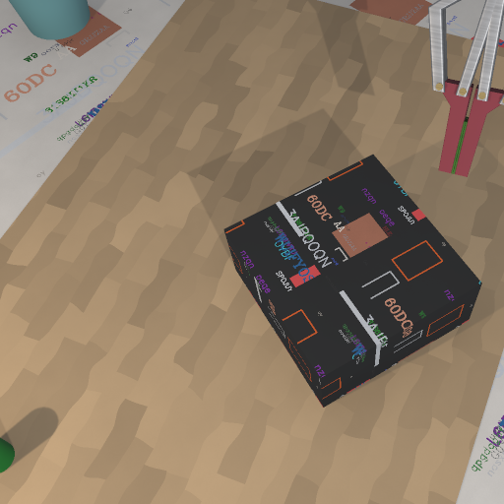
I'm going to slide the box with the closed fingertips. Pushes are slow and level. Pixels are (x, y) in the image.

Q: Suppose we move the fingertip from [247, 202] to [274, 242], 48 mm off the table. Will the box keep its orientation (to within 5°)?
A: No.
